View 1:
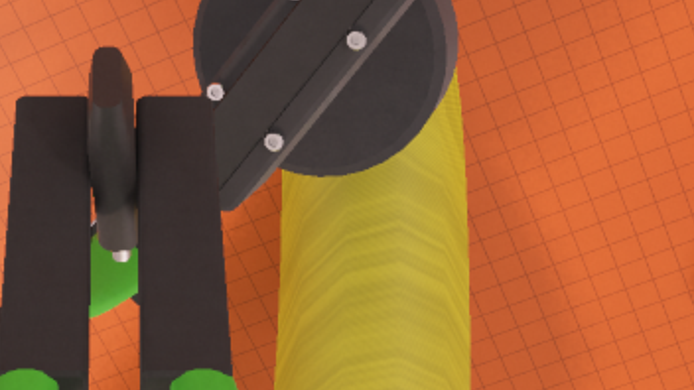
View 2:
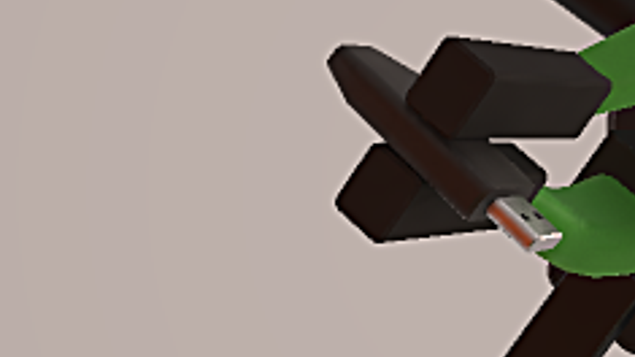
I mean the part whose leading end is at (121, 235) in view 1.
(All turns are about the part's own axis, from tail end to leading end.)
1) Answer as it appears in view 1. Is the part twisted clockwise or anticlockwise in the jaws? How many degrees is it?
0°
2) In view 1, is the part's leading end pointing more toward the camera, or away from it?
Away
